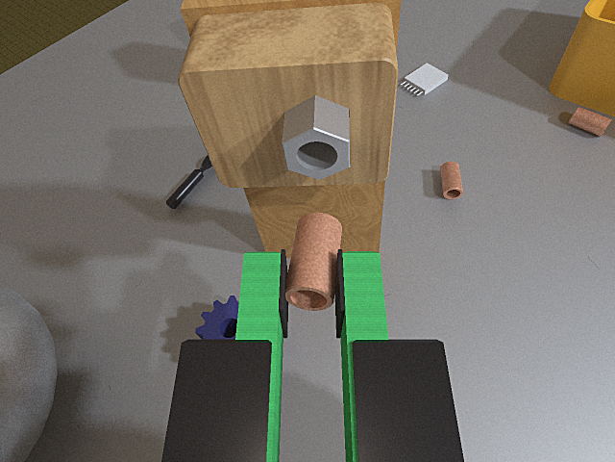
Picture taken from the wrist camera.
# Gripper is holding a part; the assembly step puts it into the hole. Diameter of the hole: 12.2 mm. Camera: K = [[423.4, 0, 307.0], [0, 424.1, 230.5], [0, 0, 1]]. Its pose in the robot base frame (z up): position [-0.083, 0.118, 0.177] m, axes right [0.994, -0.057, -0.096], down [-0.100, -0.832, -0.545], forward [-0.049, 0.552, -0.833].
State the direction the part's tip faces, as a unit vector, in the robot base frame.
[0.19, 0.98, -0.09]

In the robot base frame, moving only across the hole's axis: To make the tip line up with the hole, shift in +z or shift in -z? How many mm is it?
+z, 2.0 mm

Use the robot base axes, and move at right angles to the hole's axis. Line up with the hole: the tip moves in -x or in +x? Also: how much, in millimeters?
-x, 1.2 mm

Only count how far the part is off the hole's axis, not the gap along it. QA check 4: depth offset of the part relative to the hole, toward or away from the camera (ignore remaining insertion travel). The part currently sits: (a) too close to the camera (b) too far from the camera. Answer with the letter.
b

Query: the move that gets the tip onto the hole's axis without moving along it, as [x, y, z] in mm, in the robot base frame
[-1.2, 0.1, 2.0]

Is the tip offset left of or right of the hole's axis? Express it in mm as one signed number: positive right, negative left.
1.4

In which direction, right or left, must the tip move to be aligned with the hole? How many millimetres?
Left, 1.4 mm

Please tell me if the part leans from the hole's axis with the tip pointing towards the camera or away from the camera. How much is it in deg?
Away, 5 degrees

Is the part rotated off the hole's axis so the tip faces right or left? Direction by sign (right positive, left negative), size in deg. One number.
6

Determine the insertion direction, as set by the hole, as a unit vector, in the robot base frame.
[0.10, 1.00, 0.00]
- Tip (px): (319, 227)
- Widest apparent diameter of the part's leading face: 45 px
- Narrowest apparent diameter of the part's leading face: 27 px
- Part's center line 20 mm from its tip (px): (309, 292)
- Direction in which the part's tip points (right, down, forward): [0.14, -0.78, 0.60]
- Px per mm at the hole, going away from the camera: 2.4
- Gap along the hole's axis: 23.6 mm
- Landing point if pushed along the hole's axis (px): (321, 161)
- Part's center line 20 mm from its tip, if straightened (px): (317, 295)
